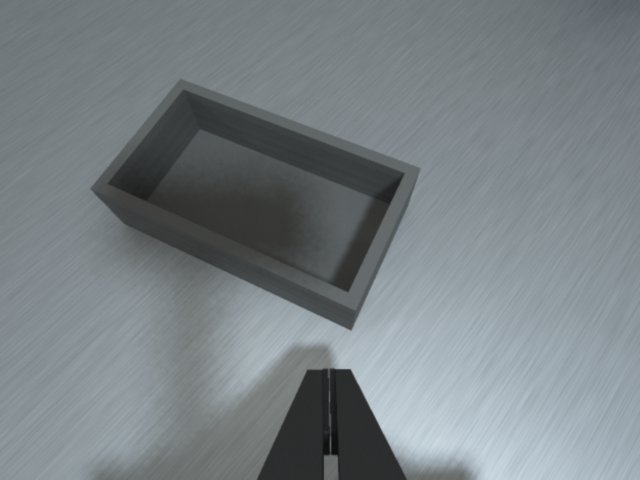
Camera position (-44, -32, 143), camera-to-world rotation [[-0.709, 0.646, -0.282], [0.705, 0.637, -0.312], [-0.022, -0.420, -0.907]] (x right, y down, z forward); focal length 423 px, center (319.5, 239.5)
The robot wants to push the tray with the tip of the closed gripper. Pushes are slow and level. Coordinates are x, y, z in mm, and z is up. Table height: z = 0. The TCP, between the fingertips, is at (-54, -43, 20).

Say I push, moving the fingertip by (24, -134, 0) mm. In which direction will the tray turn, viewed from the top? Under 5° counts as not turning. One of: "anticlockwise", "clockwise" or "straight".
straight
